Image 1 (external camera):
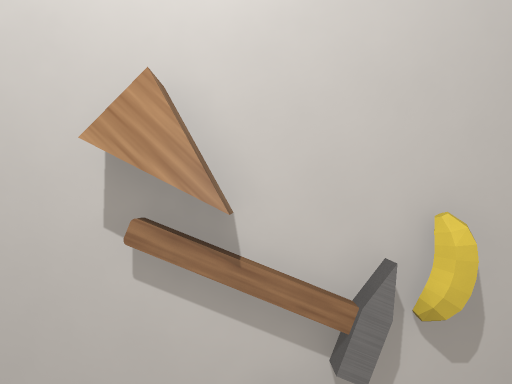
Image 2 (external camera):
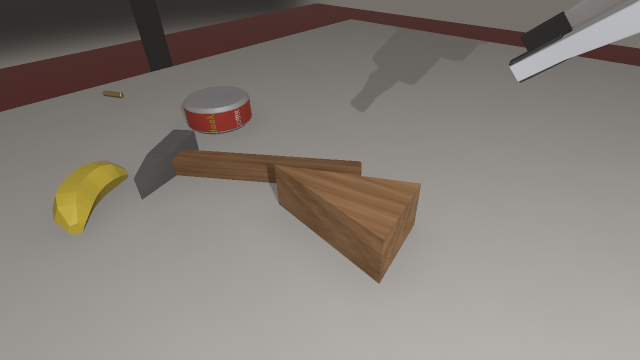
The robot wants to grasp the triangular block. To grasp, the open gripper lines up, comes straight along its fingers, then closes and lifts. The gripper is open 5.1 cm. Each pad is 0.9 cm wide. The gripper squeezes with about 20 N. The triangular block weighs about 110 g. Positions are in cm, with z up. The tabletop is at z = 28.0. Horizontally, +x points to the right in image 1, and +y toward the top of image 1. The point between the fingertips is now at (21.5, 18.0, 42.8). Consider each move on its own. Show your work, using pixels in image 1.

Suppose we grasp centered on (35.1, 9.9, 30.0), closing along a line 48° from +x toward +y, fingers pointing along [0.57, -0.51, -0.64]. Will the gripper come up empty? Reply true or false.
Open fingertips: (203, 232) and (246, 184)
Their height above the table: 2.0 cm
Way in: clear.
The fingers overlap it by 4.2 cm from their tips.
Width at the pads: 1.6 cm
Once gripped, the pads press on it about 15° from head-on.
Weight: about 110 g
Center of mass: (160, 144)
The pads can hold that.
Answer: false

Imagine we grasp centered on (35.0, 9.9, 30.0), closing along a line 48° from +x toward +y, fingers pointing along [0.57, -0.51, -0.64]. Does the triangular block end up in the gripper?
Open fingertips: (202, 231) and (245, 184)
Their height above the table: 2.0 cm
Way in: clear.
The fingers overlap it by 4.3 cm from their tips.
Width at the pads: 1.6 cm
Once gripped, the pads press on it about 15° from head-on.
Weight: about 110 g
Center of mass: (160, 144)
The pads can hold that.
Answer: Yes

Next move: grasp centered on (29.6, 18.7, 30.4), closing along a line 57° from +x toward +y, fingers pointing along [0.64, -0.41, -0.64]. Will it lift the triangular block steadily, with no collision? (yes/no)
Open fingertips: (136, 124) and (171, 70)
Their height above the table: 2.4 cm
Way in: a finger hits the triangular block at (102, 113).
Answer: no

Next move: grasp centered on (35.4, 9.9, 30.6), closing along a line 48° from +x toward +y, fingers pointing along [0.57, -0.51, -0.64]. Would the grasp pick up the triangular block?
Open fingertips: (206, 232) and (250, 183)
Their height above the table: 2.6 cm
Way in: clear.
The fingers overlap it by 3.4 cm from their tips.
Width at the pads: 1.5 cm
Once gripped, the pads press on it about 15° from head-on.
Weight: about 110 g
Center of mass: (160, 144)
The pads can hold that.
Answer: Yes
